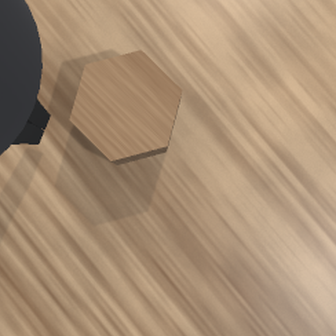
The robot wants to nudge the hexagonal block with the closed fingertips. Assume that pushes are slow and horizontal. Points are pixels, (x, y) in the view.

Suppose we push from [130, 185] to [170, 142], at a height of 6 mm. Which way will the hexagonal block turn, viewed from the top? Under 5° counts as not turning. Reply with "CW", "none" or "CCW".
CCW
